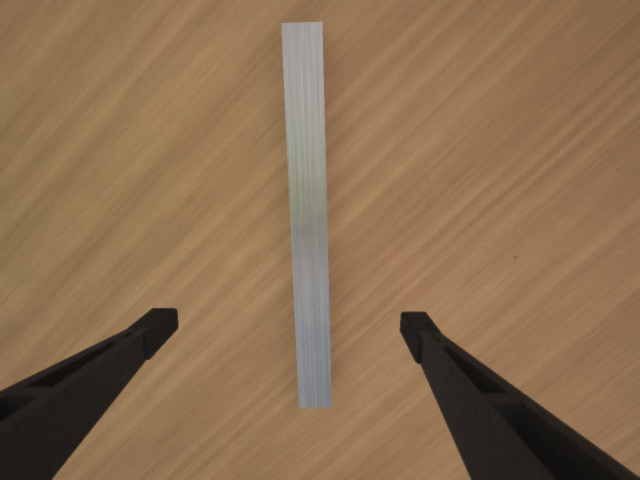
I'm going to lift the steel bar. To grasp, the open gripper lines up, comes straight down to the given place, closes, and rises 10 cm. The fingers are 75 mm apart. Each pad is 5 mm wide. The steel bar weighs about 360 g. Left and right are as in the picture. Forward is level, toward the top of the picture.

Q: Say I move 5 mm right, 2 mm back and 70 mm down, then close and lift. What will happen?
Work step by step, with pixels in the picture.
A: Open fingertips: [241, 267] and [379, 269]
Their height above the table: 8 mm
Way in: clear.
The fingers overlap it by 4 mm from their tips.
Width at the pads: 18 mm
Once gripped, the pads press on it head-on.
Weight: about 360 g
Center of mass: [309, 234], 19 mm horizontally from the middle of where it's gripped
The pads can hold that.
Answer: It's held firmly, and lifts cleanly.

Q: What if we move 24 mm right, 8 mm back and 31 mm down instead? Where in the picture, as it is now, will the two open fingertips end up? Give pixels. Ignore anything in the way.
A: [264, 305] and [437, 308]

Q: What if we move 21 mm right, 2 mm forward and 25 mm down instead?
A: [253, 288] and [436, 290]

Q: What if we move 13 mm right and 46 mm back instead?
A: [223, 436] and [428, 439]

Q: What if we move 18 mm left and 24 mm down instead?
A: [158, 293] and [341, 296]
